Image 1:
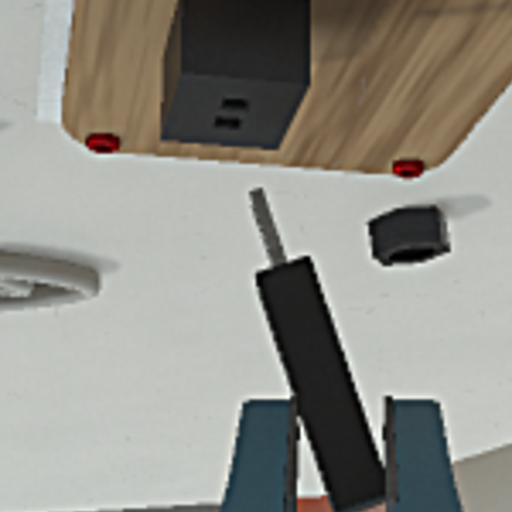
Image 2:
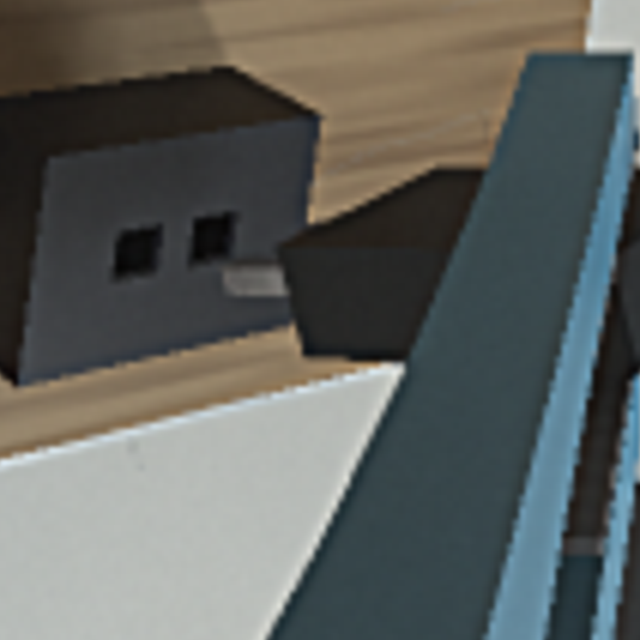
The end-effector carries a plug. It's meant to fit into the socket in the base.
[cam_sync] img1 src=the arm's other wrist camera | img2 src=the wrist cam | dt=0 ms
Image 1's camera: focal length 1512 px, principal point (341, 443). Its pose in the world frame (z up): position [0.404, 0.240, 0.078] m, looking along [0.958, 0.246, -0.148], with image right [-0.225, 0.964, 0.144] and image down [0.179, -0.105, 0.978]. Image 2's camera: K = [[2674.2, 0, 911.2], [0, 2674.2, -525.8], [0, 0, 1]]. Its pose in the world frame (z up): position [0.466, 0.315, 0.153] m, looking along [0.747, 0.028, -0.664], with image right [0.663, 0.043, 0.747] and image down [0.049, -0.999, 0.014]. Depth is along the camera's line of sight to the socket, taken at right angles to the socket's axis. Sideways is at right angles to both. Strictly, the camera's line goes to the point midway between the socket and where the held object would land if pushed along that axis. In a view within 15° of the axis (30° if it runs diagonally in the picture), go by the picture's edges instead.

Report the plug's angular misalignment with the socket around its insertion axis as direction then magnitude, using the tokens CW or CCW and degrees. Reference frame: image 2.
CCW 13
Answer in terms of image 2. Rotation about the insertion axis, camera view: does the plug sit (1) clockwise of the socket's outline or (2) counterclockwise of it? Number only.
2
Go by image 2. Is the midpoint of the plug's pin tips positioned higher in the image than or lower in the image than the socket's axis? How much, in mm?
2.2 mm higher
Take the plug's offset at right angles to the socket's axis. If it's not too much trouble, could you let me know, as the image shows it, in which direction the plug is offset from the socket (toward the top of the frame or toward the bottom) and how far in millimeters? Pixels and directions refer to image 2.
Toward the top of the frame, 2.2 mm
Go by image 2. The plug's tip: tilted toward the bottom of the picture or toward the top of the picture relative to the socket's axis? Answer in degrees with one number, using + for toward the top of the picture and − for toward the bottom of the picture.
-16
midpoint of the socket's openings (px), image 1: (232, 114)
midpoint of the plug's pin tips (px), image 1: (256, 197)
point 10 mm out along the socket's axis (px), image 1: (231, 202)
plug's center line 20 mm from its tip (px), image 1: (316, 372)
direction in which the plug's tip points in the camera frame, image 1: [-0.32, -0.94, 0.10]
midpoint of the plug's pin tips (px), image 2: (272, 257)
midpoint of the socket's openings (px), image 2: (175, 246)
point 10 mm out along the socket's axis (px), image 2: (274, 308)
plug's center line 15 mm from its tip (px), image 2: (439, 261)
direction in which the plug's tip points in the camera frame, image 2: [-0.74, 0.17, 0.65]
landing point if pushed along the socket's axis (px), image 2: (181, 201)
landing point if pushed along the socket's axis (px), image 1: (257, 116)
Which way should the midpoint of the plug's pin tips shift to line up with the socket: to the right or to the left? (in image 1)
left
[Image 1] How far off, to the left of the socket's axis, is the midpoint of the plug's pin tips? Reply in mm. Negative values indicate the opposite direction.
-2.7
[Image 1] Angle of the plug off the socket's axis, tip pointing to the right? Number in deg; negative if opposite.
-19
